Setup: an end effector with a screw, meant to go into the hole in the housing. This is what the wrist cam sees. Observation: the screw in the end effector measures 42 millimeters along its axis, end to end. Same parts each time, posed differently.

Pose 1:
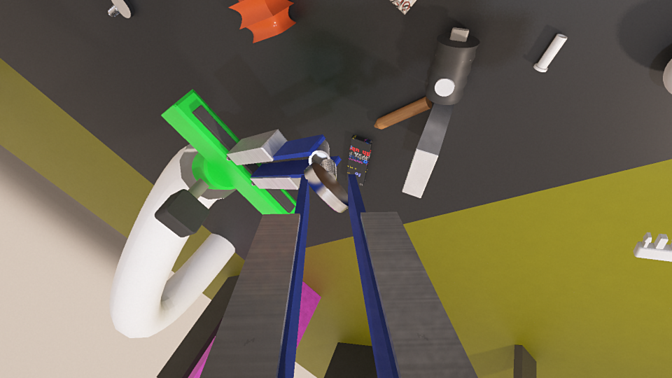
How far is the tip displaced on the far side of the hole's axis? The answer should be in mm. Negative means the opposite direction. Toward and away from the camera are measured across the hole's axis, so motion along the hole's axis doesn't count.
0.1
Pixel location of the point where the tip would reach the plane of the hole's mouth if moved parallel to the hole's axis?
(327, 160)
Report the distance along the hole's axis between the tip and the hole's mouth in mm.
10.5 mm

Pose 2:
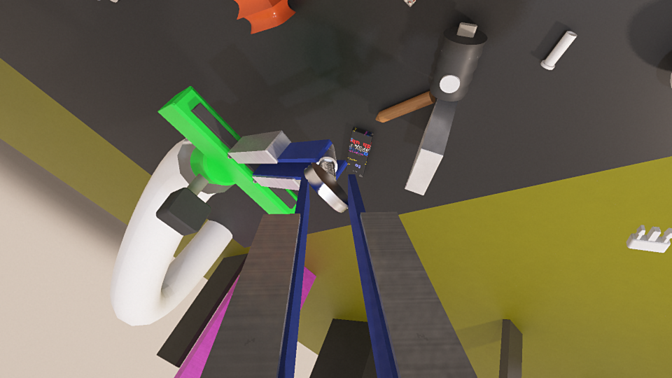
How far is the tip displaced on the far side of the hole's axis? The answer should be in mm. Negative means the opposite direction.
-1.4
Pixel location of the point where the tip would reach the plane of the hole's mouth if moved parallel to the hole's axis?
(326, 164)
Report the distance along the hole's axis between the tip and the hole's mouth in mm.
6.4 mm

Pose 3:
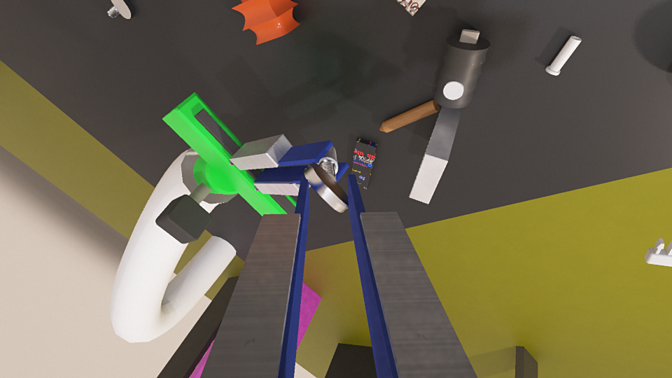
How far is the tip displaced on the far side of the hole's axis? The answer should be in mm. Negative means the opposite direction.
0.0
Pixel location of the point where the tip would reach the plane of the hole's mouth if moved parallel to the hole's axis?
(327, 167)
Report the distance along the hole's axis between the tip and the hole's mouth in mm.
1.7 mm
